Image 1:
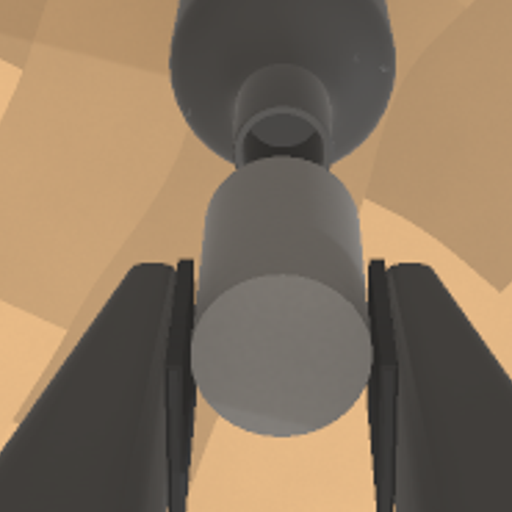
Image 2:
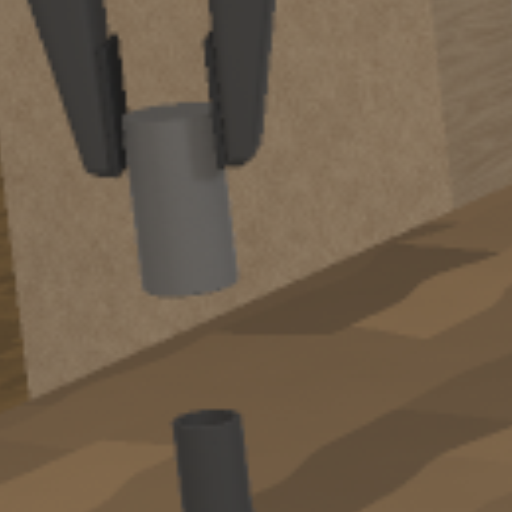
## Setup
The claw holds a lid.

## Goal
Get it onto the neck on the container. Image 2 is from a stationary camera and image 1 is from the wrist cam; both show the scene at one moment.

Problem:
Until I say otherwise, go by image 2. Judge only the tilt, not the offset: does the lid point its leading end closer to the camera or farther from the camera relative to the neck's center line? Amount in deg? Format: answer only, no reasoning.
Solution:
0°
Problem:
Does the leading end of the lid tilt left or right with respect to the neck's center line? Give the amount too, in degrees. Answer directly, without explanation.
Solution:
0°
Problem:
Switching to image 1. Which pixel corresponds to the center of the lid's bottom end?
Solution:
(282, 228)
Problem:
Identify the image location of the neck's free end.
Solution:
(282, 152)
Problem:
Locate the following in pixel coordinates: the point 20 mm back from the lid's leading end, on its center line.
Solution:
(281, 306)
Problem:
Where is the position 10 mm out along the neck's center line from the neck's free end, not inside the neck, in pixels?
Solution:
(283, 182)
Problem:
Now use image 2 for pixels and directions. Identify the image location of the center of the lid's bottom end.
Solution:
(190, 285)
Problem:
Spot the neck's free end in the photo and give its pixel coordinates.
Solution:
(206, 418)
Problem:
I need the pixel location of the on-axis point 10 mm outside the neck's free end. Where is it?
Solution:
(200, 363)
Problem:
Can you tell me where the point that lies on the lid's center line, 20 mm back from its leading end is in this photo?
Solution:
(177, 174)
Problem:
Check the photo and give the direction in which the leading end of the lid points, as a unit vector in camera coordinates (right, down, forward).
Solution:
[0.12, 0.99, 0.09]
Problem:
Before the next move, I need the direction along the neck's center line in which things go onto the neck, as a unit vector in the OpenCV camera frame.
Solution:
[0.12, 0.99, 0.09]
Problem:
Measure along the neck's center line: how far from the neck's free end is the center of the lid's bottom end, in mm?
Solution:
24.0 mm
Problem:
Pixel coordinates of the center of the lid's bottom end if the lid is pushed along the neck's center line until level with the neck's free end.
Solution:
(206, 418)
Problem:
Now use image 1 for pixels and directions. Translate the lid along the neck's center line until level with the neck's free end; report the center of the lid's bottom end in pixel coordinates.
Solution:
(281, 151)
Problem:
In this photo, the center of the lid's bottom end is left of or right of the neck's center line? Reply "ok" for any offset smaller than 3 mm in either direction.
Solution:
ok
